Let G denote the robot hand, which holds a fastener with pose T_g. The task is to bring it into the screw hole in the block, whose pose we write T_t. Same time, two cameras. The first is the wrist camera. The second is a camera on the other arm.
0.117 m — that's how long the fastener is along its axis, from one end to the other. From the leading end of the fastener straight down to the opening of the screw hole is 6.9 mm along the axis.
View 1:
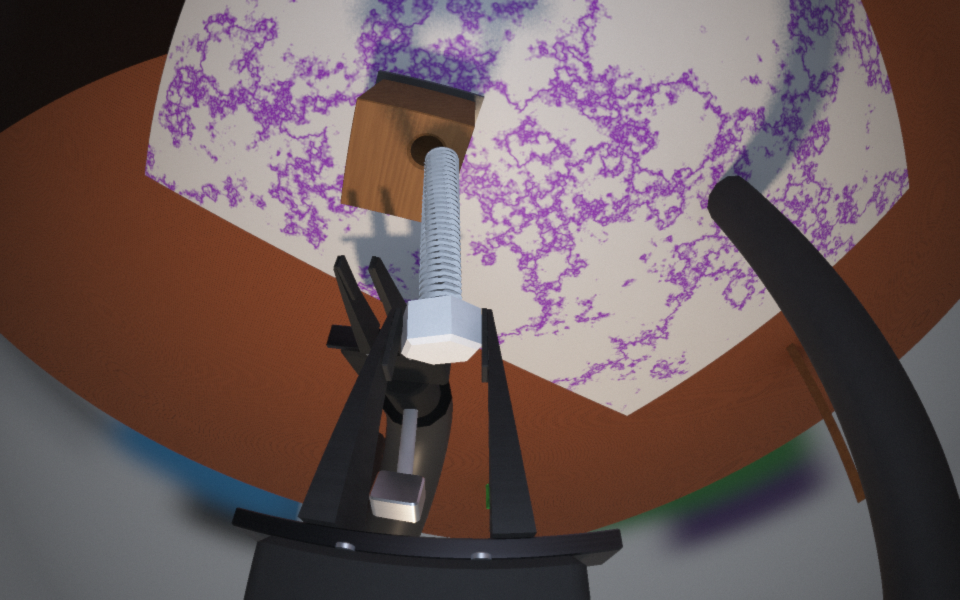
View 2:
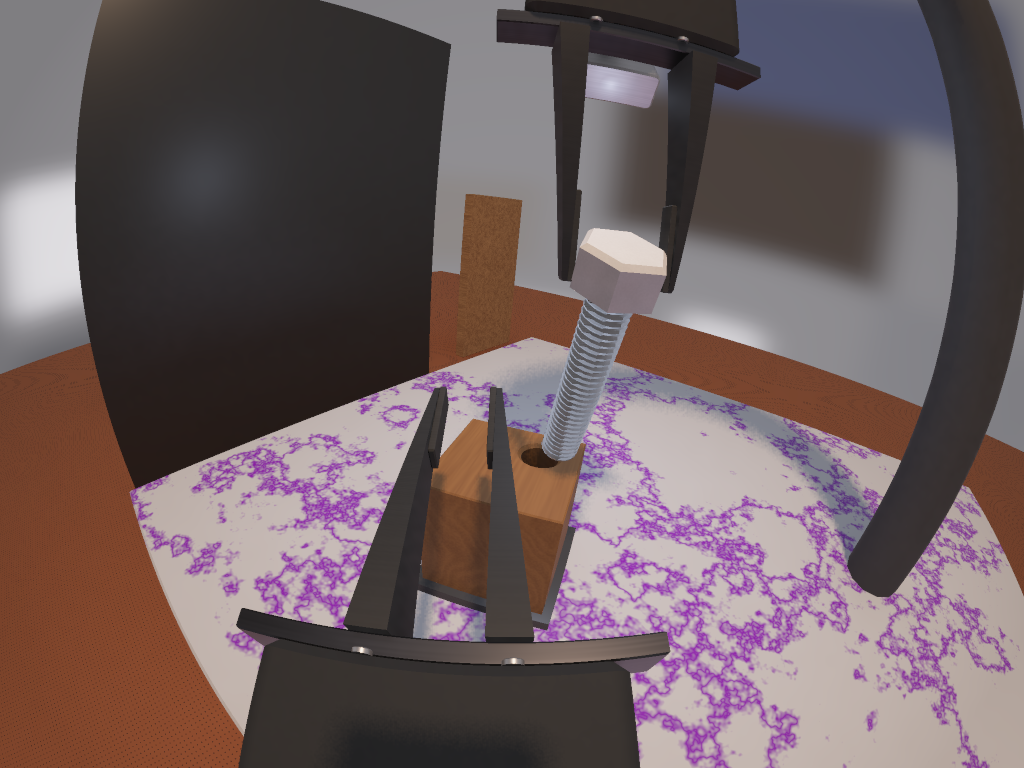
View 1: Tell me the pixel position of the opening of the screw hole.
(427, 152)
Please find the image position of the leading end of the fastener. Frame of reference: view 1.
(441, 158)
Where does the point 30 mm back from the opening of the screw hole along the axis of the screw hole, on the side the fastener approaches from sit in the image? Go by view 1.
(420, 171)
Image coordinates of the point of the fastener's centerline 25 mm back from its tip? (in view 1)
(441, 189)
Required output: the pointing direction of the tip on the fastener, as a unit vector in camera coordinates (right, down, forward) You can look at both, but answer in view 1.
[-0.05, -0.90, 0.43]
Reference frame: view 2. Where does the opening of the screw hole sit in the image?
(540, 455)
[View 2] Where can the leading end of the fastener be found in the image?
(559, 447)
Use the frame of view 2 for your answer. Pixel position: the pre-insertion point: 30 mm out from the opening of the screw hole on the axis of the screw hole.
(547, 406)
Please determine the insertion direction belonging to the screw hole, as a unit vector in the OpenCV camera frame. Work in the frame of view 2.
[-0.09, 0.91, 0.40]
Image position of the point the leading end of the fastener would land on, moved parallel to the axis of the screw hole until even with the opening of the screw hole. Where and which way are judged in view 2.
(557, 457)
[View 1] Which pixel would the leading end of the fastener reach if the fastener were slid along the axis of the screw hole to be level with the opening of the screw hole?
(442, 154)
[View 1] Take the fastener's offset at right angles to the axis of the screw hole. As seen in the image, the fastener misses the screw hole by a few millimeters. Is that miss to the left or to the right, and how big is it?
To the right, 9.5 mm
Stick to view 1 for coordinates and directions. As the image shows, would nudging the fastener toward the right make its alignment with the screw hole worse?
Yes
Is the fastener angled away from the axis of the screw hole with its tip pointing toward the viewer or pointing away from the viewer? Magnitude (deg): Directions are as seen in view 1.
19.4° toward
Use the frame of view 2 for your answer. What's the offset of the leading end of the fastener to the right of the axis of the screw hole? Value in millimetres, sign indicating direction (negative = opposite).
+9.6
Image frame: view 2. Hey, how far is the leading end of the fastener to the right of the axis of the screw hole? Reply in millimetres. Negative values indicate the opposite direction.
+9.6
